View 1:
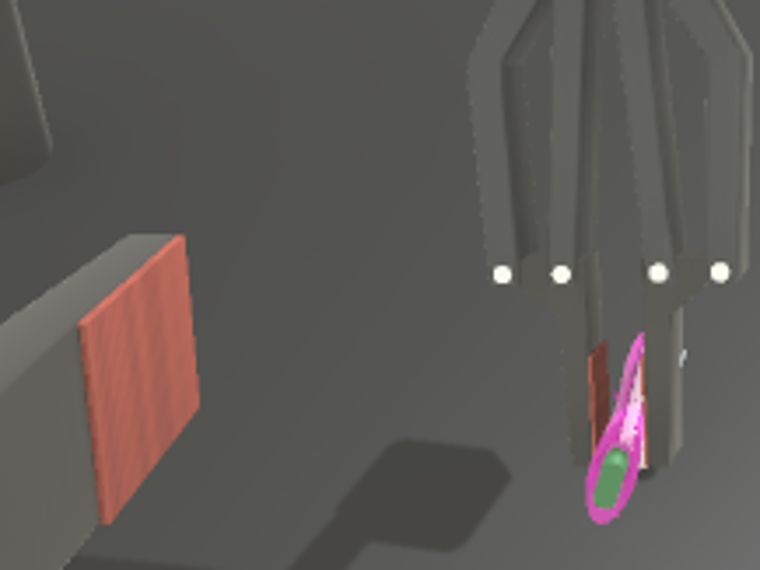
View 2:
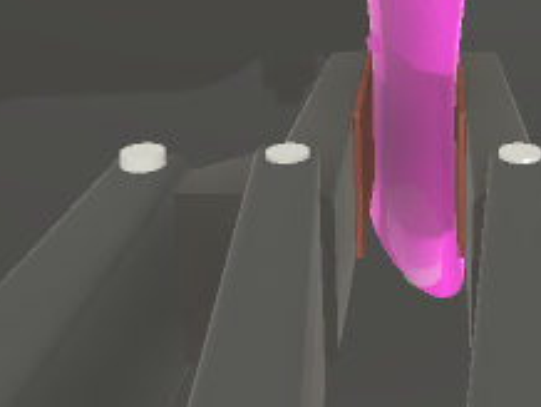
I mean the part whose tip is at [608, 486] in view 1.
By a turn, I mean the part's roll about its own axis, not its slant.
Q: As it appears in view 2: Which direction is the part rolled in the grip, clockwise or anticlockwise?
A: anticlockwise
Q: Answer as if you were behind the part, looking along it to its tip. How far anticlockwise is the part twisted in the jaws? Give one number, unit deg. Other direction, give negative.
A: 19
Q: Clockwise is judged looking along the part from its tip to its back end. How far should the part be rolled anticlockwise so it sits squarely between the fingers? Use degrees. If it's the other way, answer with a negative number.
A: 19
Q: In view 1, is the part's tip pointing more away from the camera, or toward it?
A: toward
